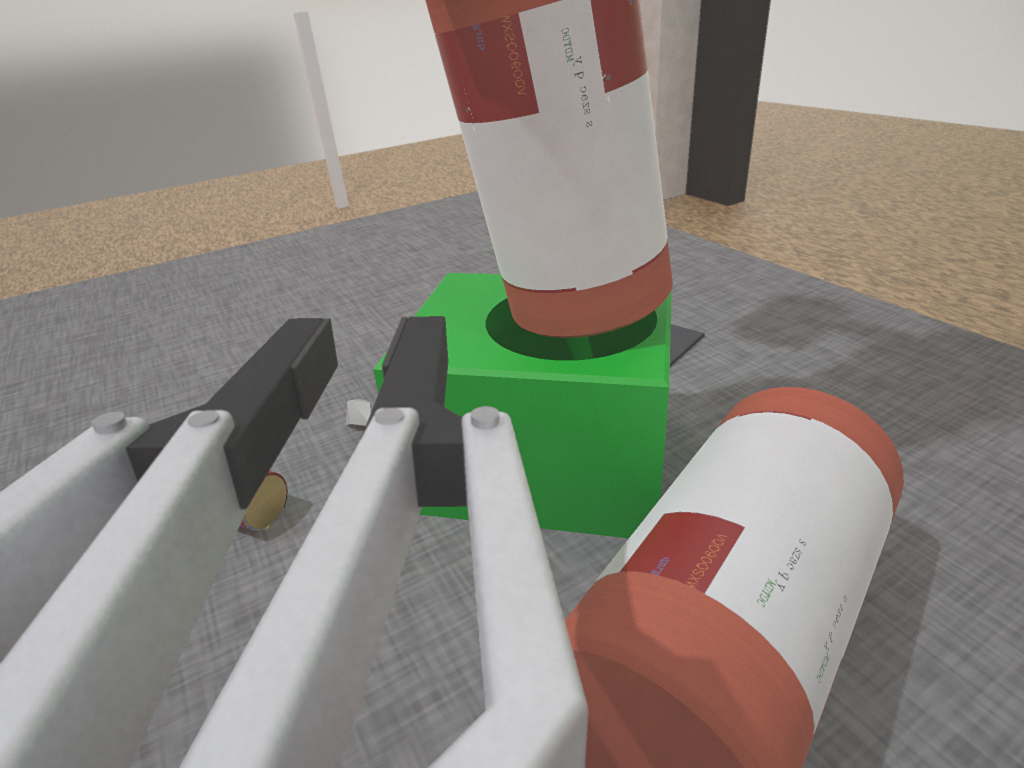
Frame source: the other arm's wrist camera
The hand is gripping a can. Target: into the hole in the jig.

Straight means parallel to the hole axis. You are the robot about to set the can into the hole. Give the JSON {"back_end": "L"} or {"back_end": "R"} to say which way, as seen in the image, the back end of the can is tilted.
{"back_end": "L"}

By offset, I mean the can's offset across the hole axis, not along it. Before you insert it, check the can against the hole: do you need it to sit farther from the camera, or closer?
Closer

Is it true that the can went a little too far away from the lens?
Yes

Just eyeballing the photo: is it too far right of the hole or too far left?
It's too far right.

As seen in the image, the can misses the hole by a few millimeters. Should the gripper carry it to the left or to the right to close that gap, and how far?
To the left, 8.6 mm
